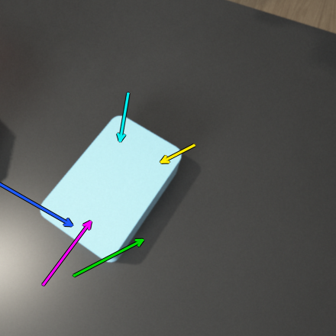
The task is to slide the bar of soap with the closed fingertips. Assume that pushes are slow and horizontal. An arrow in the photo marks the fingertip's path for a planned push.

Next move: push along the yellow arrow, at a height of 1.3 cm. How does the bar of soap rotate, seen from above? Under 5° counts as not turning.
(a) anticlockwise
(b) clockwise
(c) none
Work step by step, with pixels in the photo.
The push goes from (194, 145) to (161, 161).
In the photo, it goes mostly left.
The center of mass is at (115, 186).
The push's line passes through the center of mass.
Pushing left, through the center of mass, slides it with almost no turn.
Answer: c
